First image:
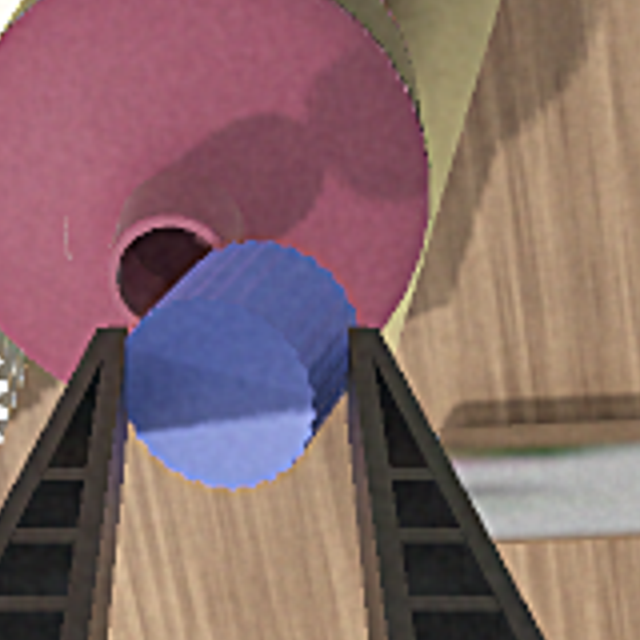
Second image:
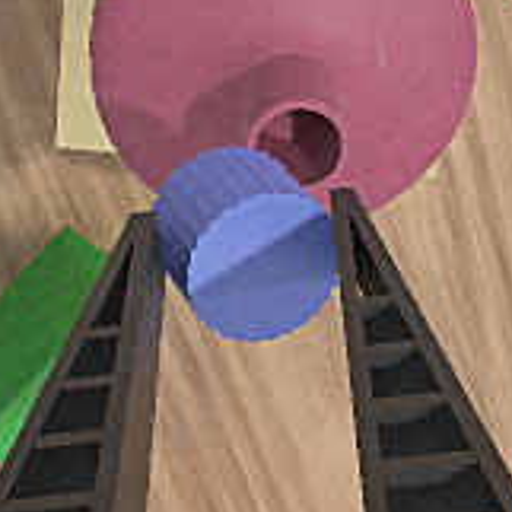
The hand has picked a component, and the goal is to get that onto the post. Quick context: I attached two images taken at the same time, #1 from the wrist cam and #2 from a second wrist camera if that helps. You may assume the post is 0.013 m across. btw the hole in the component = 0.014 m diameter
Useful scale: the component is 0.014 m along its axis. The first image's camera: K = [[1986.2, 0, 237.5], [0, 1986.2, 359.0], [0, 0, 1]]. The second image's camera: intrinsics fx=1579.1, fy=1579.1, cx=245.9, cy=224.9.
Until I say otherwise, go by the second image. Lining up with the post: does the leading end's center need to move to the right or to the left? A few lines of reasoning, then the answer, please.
Leading end at [224, 218], post at [298, 148]
Gap along the axis ≈ 14.2 mm
Pushed straight on, it lands at [219, 161]
Its miss has a component of 79.8 px to the left
Scale that way ≈ 8.27 px/mm
Offset = 79.8 / 8.27 = 9.6 mm
Answer: right
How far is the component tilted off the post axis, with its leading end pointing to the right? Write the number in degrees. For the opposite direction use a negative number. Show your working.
Leading end at [224, 218]
10 mm back along its center line: [254, 254]
If it were straight, that would be at [227, 263]
The difference has a component of 27.5 px to the right
At about 9.28 px/mm, that's 27.5 / 9.28 = 3.0 mm
Its rear end leans asin(3.0 / 10) = 17° that way, so its leading end points to the left
Answer: -17
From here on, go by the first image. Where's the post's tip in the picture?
[171, 278]
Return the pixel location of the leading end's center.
[267, 332]
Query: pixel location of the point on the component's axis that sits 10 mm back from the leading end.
[229, 377]
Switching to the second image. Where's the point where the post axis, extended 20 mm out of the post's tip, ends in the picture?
[312, 229]
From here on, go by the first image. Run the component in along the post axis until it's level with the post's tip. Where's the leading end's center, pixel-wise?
[271, 277]
